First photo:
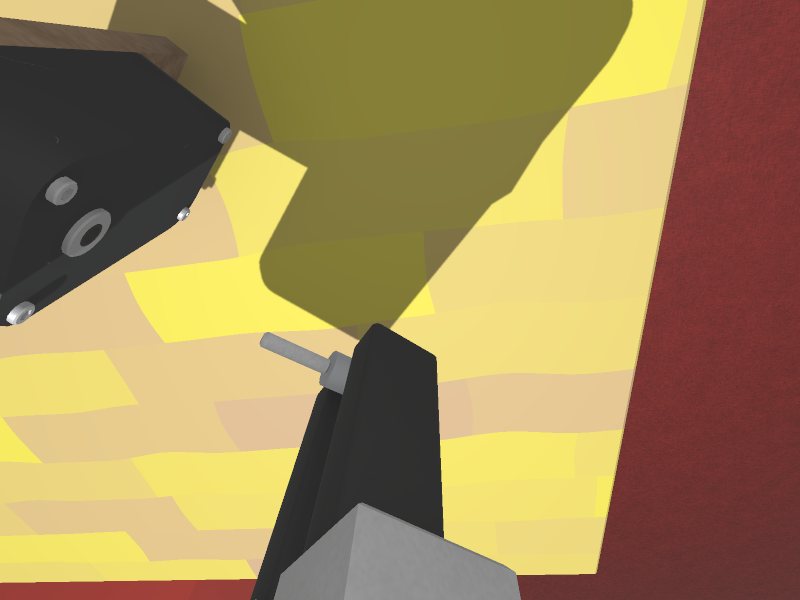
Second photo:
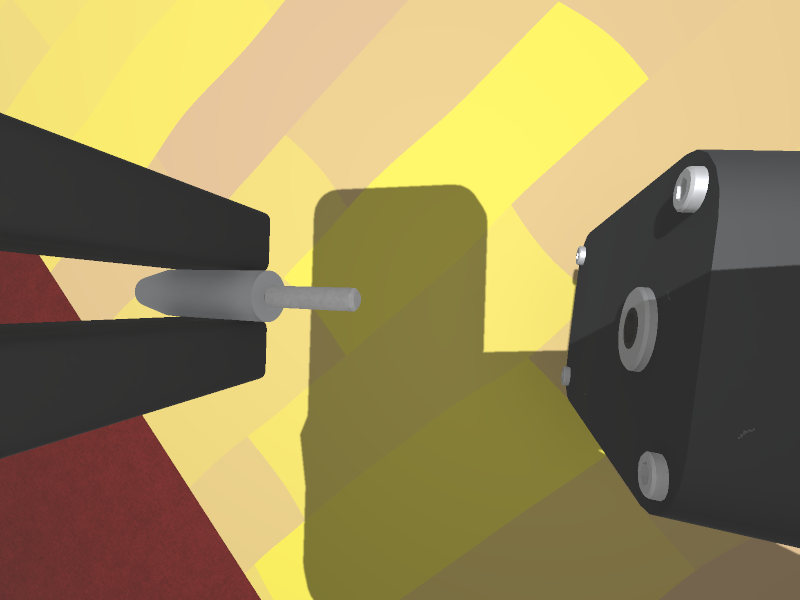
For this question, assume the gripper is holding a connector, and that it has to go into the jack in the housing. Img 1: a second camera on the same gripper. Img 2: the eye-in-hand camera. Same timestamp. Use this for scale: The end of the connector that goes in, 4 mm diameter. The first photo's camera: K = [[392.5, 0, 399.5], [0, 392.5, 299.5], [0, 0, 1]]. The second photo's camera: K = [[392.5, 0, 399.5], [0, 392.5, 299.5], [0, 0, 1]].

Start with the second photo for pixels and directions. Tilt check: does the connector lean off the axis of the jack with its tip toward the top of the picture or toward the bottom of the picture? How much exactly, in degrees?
4.4° up
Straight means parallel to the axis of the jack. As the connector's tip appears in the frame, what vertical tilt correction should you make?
Tip tilted down
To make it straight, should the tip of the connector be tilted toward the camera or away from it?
The tip should be tilted 5.9° away from the camera.
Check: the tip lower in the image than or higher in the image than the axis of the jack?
Lower
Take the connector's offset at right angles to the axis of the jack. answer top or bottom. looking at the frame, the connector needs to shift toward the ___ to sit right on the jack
top
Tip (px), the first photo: (262, 338)
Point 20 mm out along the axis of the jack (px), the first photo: (178, 288)
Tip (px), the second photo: (357, 299)
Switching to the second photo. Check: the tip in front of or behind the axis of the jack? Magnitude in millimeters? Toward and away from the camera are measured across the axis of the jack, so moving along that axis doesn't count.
0.6 mm in front
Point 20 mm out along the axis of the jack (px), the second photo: (488, 311)
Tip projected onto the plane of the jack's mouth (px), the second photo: (631, 333)
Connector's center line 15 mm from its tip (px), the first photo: (317, 363)
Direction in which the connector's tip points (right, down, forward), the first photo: [-0.83, -0.45, -0.33]
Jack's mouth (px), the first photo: (91, 235)
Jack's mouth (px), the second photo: (630, 328)
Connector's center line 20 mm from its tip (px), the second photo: (260, 296)
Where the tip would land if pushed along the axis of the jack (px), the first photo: (90, 233)
